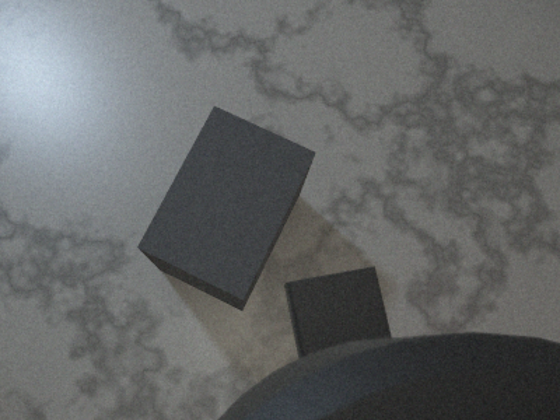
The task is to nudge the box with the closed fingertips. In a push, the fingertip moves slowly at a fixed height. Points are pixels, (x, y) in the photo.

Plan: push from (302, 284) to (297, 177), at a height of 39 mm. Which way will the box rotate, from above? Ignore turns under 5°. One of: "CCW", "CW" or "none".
CCW
